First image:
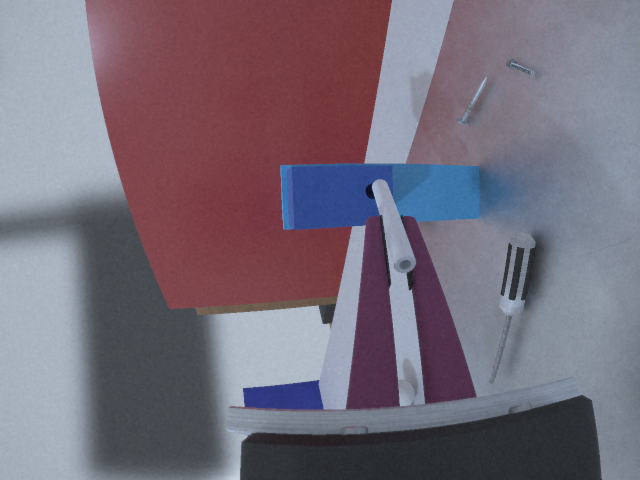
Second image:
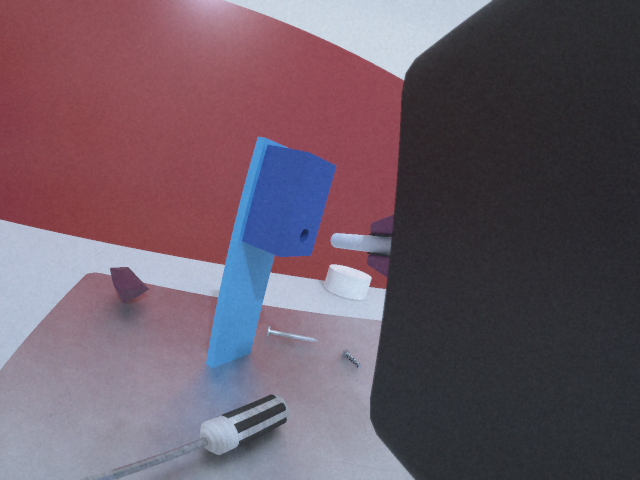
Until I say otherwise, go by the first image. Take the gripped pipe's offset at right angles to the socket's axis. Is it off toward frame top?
Yes
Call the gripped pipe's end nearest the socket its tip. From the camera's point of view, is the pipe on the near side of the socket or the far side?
The near side.
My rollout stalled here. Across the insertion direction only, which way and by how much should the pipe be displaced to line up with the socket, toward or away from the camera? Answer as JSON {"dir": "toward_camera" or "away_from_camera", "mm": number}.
{"dir": "away_from_camera", "mm": 2.7}
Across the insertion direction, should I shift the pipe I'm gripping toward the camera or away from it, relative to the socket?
I should shift it away from the camera.
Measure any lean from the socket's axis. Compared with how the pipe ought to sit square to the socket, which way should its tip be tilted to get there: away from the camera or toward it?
Toward it
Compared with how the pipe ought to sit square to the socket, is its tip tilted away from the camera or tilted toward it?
Away from the camera
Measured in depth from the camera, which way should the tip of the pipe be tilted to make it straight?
Toward the camera
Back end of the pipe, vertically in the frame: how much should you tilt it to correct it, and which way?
27°, up
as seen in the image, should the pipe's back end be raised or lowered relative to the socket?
it should be raised.
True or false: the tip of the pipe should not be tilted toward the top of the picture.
True
